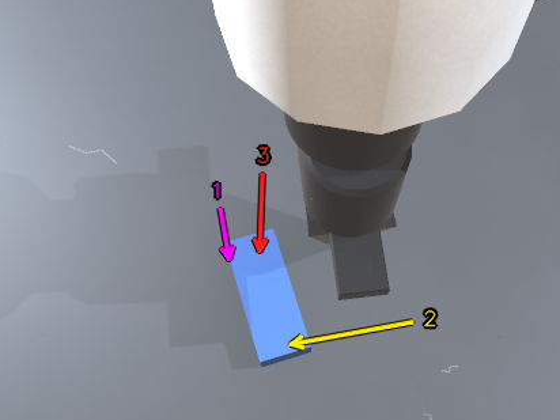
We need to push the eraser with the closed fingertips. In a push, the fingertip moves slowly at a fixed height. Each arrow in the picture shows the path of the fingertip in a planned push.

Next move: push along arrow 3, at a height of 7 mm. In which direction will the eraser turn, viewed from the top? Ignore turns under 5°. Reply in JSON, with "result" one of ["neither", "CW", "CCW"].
{"result": "neither"}
